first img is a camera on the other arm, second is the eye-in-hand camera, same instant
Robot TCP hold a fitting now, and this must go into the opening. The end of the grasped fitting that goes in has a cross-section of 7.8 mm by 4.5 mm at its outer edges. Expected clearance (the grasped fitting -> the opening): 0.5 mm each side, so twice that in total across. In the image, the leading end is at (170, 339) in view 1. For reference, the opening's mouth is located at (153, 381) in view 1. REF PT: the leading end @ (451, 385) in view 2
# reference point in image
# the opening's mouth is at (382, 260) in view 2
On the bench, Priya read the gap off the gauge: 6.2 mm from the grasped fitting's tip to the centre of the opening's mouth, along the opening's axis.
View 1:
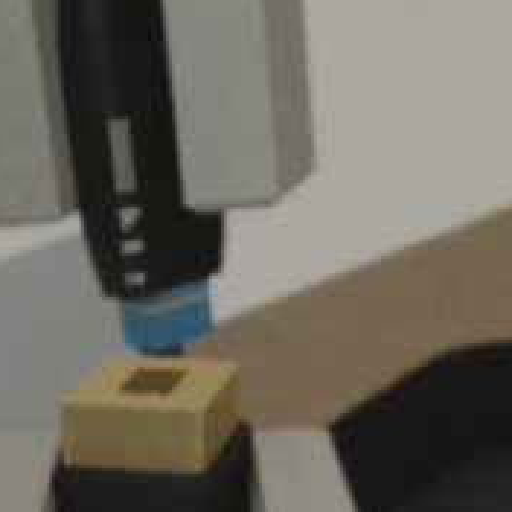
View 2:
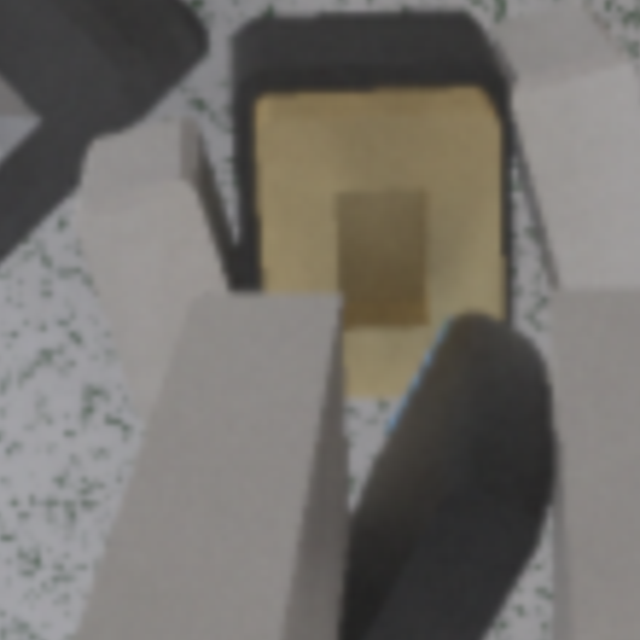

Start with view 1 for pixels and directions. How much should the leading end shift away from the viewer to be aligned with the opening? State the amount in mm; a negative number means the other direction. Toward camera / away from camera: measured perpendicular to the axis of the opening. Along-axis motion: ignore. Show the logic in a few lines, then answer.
View 1: leading end at (170, 339), opening at (153, 381)
View 2: leading end at (451, 385), opening at (382, 260)
Let g be the gap along the axis, d the offset away from view 1's camera, and s the offset to the right in view 1
s ≈ 1.8 mm
In view 1 it looks 4.0 mm out along the axis: 0.96 g + 0.29 d = 4.0
In view 2 it looks 8.2 mm out along the axis: 0.3 g - 0.95 d - 0.11 s = 8.2
Solving: g = 6.2 mm, d = -6.9 mm
=> 6.9
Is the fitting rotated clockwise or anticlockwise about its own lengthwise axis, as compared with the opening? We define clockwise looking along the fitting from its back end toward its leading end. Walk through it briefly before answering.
Across its leading end, its midline runs from (142, 349) to (197, 330)
Matched to the opening, that would run from (159, 349) to (180, 330)
So it's rolled about 29° clockwise
=> clockwise
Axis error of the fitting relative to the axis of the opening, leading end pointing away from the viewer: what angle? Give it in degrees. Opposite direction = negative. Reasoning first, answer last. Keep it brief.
If it were straight, the fitting would be seen about 75° from end-on
It's seen about 78° from end-on
Its back end leans 78 - 75 = 3° away from the viewer, so its leading end points toward the viewer
=> -3
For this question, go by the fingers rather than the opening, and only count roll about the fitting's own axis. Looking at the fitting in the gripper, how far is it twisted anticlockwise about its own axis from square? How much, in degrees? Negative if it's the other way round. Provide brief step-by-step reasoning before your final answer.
Across its leading end, its midline runs from (142, 349) to (197, 330)
Square in the fingers, that would run from (159, 349) to (180, 330)
So it's rolled about 29° clockwise
=> -29
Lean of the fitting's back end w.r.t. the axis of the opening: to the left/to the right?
left
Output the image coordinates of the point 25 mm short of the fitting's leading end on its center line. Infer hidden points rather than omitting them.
(138, 69)
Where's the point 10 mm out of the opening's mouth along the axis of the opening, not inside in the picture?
(150, 285)
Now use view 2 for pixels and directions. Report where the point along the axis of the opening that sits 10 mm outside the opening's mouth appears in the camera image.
(393, 310)
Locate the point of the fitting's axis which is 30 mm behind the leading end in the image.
(443, 576)
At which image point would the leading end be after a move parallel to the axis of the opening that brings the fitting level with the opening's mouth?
(443, 352)
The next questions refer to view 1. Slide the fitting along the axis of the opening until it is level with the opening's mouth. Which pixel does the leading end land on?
(172, 400)
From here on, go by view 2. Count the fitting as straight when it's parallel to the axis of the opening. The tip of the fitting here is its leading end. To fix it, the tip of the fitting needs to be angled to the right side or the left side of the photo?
It needs to be angled to the left side.
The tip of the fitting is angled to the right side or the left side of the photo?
It is angled to the right side.
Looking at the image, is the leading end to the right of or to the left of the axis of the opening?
right
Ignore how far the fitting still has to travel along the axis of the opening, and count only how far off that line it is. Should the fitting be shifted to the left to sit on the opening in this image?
Yes
